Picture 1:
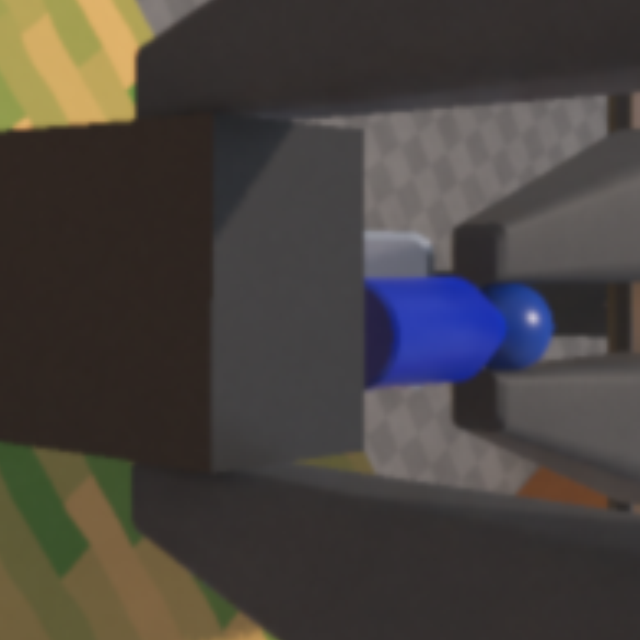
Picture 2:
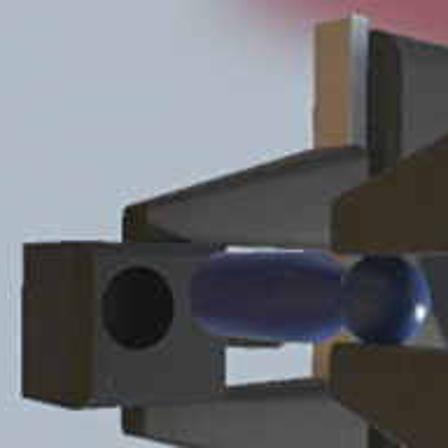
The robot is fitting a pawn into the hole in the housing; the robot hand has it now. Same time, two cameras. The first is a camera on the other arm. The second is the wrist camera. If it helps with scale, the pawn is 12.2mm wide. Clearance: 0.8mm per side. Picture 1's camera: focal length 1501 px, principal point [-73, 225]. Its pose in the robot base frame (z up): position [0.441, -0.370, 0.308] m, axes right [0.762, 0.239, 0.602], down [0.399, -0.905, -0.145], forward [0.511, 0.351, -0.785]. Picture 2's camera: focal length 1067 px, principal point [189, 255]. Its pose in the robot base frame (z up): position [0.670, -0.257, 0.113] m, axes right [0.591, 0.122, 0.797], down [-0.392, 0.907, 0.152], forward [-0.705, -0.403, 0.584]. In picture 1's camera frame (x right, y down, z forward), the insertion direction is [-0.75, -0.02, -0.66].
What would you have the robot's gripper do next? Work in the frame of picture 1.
Move the pawn 3 mm up in the image. Then push it straight in.
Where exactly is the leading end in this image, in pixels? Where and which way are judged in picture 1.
[346, 334]
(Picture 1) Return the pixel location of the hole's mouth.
[202, 313]
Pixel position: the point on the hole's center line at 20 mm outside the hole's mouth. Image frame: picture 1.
[322, 309]
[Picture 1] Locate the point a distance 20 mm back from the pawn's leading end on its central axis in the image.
[445, 329]
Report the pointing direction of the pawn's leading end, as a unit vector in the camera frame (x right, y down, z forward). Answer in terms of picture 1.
[-0.75, -0.02, -0.66]
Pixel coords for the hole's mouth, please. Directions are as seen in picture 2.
[138, 307]
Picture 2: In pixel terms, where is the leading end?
[222, 294]
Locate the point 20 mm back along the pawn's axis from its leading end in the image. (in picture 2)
[310, 297]
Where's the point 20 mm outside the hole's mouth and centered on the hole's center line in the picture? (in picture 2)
[205, 312]
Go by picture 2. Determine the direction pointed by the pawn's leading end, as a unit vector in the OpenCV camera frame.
[-0.54, 0.01, 0.84]
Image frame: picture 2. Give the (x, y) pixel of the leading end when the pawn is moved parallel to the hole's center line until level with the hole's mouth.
[139, 291]
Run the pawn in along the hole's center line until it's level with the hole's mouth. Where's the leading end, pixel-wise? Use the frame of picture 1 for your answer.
[202, 342]
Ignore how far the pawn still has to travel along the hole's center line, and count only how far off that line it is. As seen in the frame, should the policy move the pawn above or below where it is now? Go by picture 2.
Below
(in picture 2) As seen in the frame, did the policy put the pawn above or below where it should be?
Above
